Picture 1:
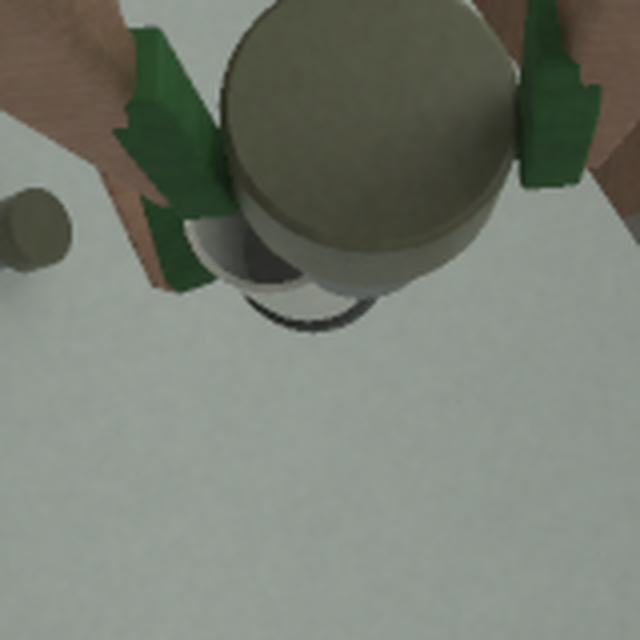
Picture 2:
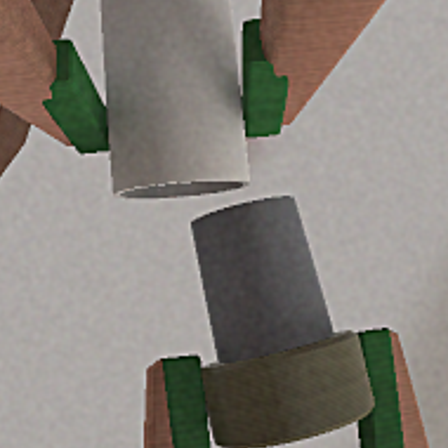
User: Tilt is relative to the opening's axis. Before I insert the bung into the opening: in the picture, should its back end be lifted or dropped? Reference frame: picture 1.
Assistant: Dropped
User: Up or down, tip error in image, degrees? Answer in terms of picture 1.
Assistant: Down 7°
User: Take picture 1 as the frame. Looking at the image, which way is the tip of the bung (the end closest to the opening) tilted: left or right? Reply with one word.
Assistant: left
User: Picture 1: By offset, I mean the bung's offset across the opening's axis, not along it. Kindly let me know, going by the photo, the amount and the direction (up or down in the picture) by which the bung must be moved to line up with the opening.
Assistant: Up, 3.8 mm
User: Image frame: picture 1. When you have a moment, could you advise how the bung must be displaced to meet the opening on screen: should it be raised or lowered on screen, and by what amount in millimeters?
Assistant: Raised, 3.8 mm
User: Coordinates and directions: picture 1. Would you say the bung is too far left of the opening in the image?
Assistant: No
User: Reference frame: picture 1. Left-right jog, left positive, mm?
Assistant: 13.1 mm
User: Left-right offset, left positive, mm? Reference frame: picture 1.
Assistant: -13.1 mm
